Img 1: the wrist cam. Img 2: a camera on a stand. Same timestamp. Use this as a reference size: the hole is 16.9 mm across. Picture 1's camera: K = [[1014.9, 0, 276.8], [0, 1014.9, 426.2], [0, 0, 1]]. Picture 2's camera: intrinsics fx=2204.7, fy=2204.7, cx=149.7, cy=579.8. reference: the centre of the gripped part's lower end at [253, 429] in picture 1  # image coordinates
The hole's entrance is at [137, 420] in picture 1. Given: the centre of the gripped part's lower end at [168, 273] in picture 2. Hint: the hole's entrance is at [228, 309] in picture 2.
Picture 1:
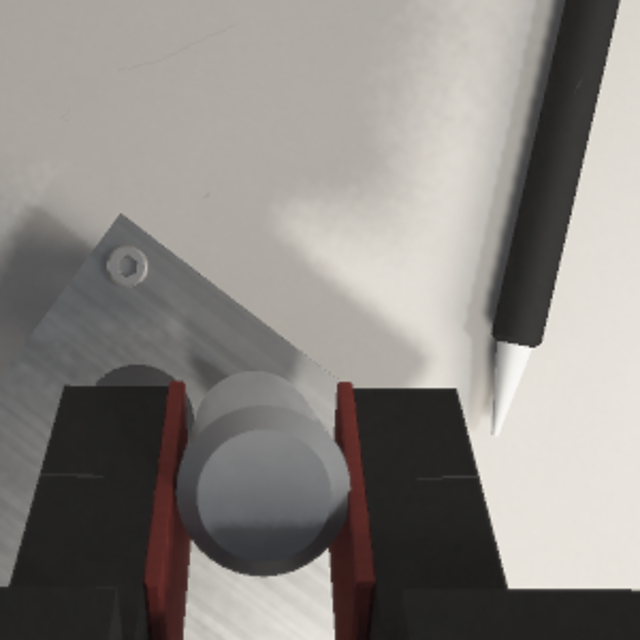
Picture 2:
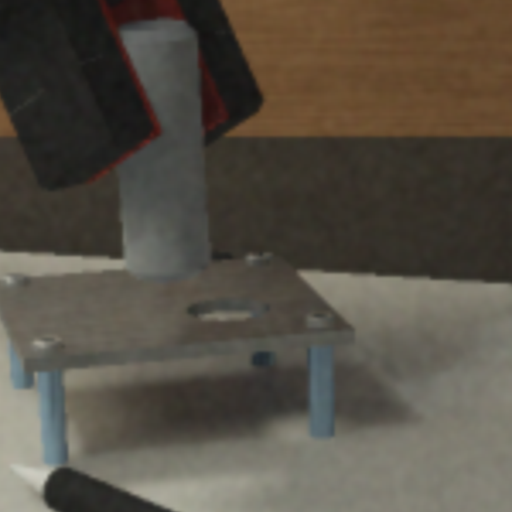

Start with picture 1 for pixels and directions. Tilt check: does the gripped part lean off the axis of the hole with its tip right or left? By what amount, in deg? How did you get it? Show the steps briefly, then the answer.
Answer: Tip at [253, 429]
30 mm back along its center line: [259, 464]
If it were straight, that would be at [251, 463]
The difference has a component of 8.4 px right
At about 9.14 px/mm, that's 8.4 / 9.14 = 0.9 mm
Its tail end leans asin(0.9 / 30) = 2° that way, so its tip points left
So: Left, 2 degrees
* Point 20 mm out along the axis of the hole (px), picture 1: [118, 439]
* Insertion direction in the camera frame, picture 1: [-0.01, -0.12, 0.99]
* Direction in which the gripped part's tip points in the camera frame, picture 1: [-0.04, -0.13, 0.99]
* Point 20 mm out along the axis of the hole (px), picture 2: [225, 210]
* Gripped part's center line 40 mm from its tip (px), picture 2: [154, 65]
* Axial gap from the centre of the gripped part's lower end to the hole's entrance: 10.9 mm
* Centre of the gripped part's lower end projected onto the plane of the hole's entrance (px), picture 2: [170, 328]
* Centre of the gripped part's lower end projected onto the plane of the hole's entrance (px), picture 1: [254, 419]
